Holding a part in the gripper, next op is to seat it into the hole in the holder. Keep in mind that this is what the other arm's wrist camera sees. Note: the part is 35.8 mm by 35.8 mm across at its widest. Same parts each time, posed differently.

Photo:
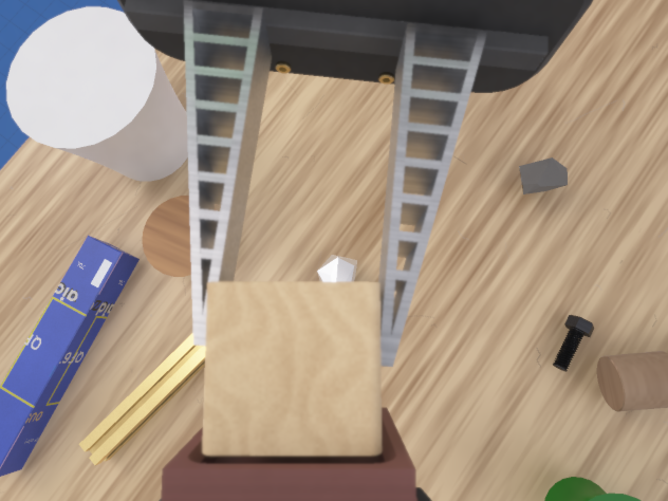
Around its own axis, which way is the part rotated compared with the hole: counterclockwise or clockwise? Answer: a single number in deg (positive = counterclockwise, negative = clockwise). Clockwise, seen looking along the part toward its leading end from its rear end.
0.0
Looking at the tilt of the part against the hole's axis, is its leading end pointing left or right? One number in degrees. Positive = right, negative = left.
-0.1
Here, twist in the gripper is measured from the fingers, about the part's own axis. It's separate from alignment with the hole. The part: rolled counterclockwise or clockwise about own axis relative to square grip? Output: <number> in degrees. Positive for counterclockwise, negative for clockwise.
0.0
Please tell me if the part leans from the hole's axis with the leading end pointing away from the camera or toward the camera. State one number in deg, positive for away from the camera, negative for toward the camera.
-0.4
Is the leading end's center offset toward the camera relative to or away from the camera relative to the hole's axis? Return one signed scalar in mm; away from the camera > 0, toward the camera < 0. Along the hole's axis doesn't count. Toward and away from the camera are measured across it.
+0.1
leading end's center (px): [297, 430]
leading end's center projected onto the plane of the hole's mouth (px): [297, 431]
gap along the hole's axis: 0.3 mm

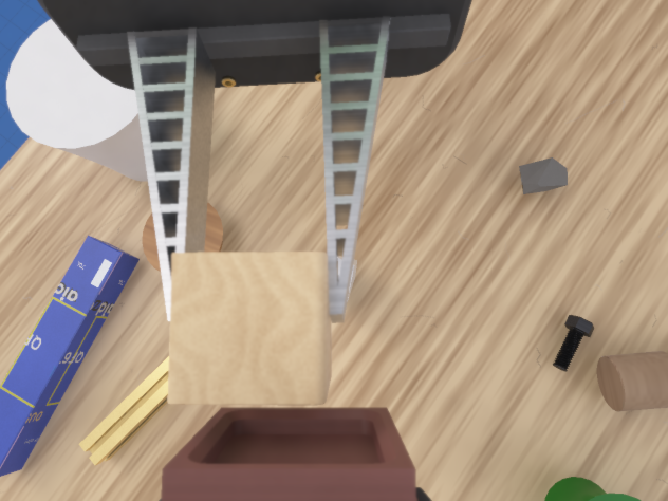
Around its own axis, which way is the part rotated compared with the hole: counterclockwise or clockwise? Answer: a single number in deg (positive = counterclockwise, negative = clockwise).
-2.0
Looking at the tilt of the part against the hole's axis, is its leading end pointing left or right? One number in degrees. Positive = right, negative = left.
+0.3
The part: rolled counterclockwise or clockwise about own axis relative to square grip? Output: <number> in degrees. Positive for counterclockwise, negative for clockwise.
-0.1
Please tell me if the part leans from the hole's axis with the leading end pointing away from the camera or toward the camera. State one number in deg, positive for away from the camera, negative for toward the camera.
+0.5
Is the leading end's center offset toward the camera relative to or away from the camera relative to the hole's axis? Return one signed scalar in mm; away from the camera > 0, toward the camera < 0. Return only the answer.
+12.7
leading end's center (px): [259, 388]
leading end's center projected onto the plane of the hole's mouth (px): [259, 418]
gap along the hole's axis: 7.6 mm

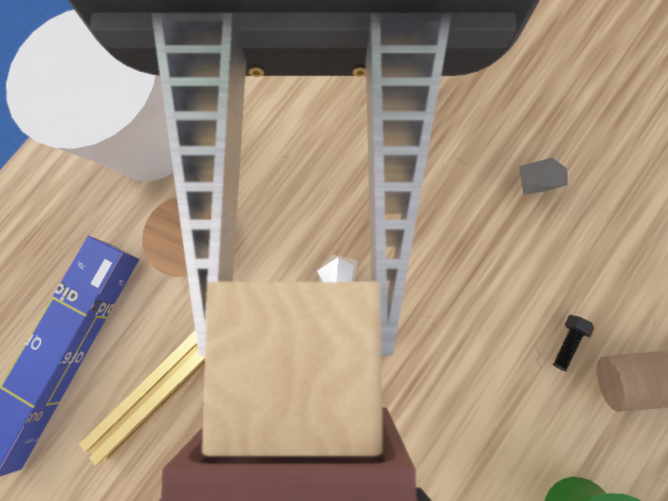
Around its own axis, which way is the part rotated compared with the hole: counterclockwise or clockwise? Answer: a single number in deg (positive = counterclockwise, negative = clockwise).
0.0
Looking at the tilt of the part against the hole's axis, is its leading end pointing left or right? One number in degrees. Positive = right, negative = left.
0.0
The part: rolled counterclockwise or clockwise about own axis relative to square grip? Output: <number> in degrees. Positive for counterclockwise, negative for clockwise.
0.0
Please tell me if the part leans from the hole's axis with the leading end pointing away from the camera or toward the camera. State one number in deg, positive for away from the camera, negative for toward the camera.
0.0
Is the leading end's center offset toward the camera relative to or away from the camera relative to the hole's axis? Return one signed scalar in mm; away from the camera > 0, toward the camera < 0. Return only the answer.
0.0
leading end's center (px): [298, 429]
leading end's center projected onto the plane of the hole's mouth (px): [298, 431]
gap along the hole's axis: 0.4 mm

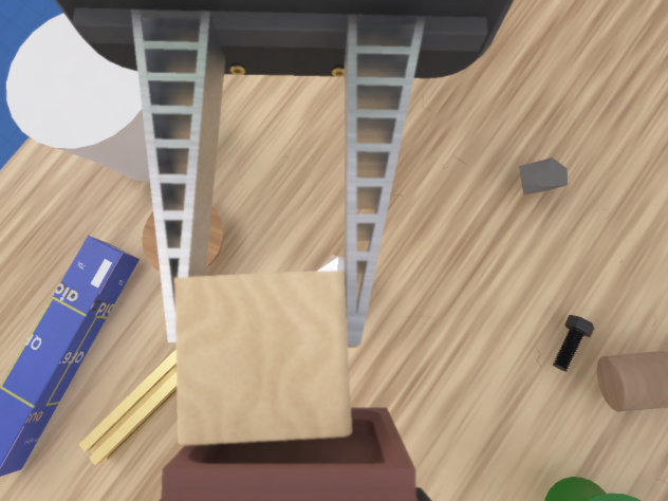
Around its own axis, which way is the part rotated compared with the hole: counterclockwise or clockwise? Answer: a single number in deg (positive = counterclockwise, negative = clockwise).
+1.0
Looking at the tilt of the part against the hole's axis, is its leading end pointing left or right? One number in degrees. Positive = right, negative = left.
+2.8
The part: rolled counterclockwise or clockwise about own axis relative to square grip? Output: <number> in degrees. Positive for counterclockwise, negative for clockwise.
+0.1
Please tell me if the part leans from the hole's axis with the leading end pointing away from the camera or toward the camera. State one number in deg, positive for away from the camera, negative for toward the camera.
+1.5
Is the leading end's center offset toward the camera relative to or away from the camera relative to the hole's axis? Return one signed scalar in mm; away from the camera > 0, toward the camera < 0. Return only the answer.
+3.9
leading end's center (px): [273, 415]
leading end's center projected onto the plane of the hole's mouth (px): [273, 427]
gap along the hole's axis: 2.8 mm

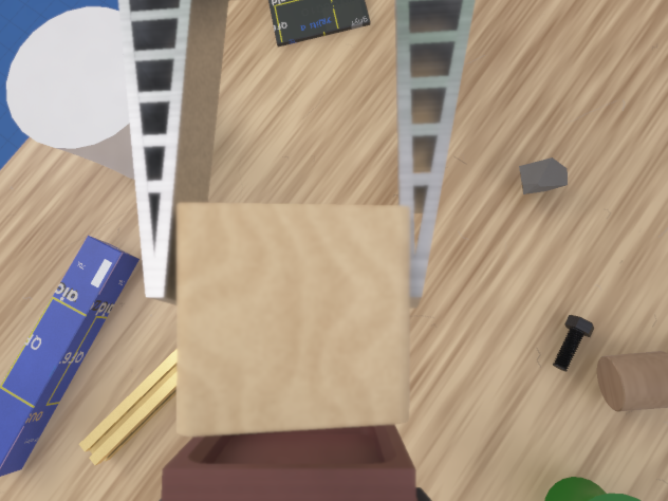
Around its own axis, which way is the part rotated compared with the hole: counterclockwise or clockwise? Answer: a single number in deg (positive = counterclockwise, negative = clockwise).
+9.2
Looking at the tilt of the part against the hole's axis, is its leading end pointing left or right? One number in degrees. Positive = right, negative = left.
+0.3
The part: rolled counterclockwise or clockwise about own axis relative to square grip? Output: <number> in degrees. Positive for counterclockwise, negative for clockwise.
+16.1
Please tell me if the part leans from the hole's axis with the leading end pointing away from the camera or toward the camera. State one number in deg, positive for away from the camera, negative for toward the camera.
+6.5
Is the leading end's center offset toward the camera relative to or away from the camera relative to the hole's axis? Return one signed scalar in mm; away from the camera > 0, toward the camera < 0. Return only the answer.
-22.9
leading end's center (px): [290, 392]
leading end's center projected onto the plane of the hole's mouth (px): [289, 468]
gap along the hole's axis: 13.6 mm

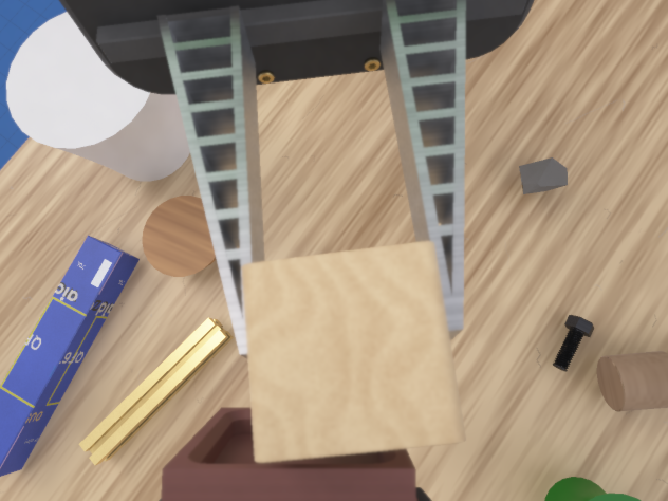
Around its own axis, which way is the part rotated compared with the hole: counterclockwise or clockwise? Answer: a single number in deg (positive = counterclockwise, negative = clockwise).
-4.7
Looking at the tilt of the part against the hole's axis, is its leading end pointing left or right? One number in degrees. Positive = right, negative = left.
+6.2
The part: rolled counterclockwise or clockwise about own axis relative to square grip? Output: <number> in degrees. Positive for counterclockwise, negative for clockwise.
-3.1
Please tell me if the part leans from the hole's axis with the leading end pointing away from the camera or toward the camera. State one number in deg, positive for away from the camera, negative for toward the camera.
-6.8
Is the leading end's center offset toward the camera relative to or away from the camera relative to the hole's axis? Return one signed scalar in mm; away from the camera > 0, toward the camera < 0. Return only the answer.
-15.6
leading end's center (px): [361, 433]
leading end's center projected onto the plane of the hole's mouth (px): [362, 454]
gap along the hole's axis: 4.0 mm

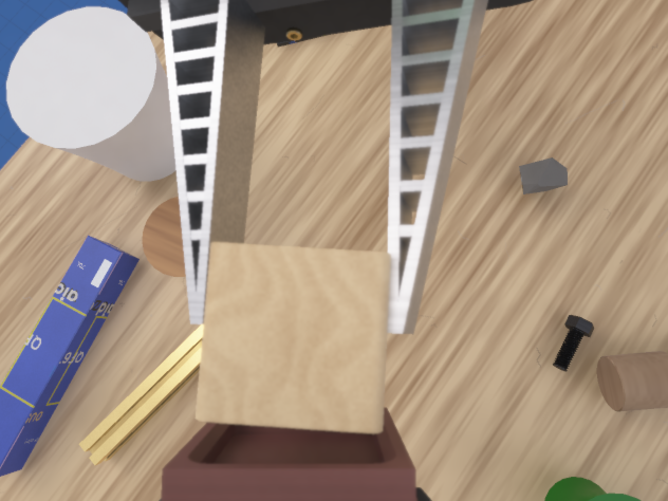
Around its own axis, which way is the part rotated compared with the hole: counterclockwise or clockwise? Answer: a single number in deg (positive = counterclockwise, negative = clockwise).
-1.2
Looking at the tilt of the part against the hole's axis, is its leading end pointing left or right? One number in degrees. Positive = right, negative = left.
-3.5
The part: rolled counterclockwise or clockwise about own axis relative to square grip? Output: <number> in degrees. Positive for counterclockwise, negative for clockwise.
+16.8
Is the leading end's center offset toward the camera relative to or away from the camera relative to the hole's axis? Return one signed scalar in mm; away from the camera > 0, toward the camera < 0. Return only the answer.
-4.9
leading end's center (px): [296, 405]
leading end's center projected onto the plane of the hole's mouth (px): [296, 438]
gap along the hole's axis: 7.1 mm

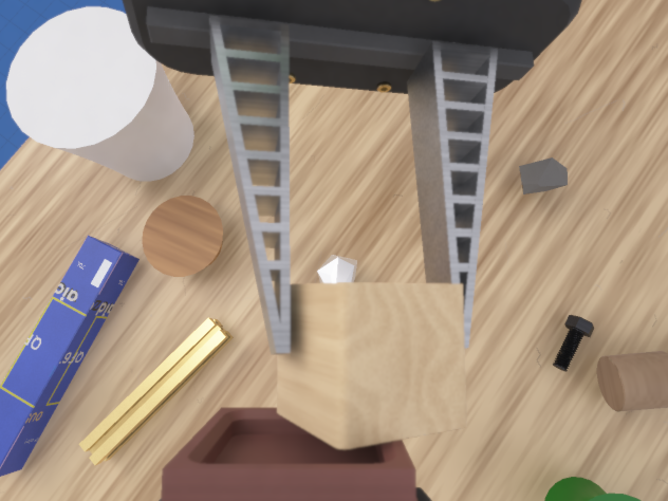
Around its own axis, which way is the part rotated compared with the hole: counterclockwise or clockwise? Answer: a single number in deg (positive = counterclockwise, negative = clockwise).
+28.5
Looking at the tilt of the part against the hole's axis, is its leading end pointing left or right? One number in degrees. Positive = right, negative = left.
0.0
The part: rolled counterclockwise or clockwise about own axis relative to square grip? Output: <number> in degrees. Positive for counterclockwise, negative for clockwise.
+16.4
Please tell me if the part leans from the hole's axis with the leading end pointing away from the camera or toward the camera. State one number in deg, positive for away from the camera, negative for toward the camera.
0.0
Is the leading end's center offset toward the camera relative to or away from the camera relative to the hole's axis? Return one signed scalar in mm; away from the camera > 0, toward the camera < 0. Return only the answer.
+9.5
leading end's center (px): [366, 419]
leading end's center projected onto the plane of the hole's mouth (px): [366, 420]
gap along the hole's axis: 0.4 mm
